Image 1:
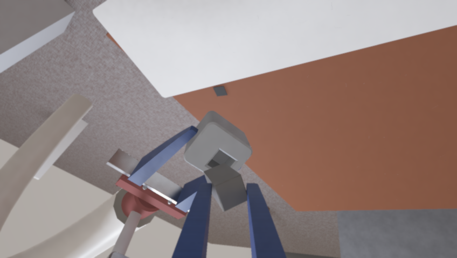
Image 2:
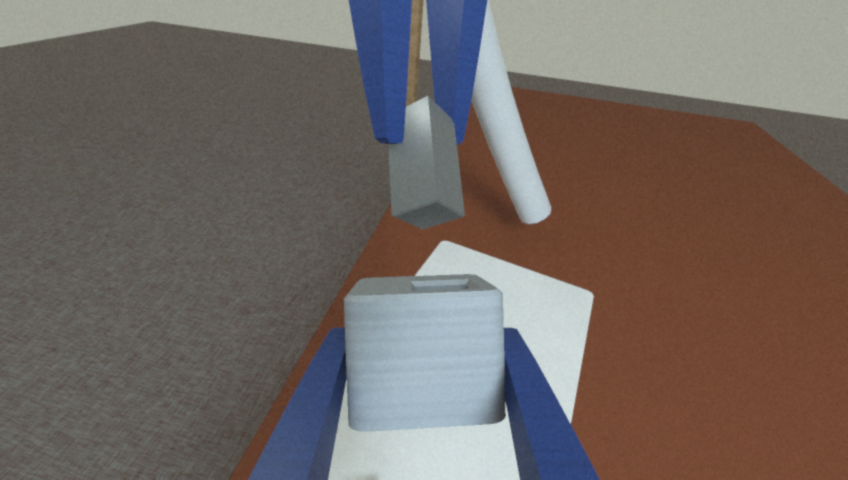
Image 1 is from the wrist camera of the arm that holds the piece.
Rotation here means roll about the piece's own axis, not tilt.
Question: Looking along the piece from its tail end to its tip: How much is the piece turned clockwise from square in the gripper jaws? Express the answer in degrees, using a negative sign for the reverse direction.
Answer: -19.1
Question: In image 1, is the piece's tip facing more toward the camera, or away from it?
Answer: Away
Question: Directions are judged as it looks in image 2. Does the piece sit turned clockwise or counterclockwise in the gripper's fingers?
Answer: Clockwise
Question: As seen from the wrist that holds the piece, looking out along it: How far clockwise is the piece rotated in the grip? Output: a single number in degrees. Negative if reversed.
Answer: -19.1
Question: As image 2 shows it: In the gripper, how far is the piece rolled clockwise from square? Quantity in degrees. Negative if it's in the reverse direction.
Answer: 19.1
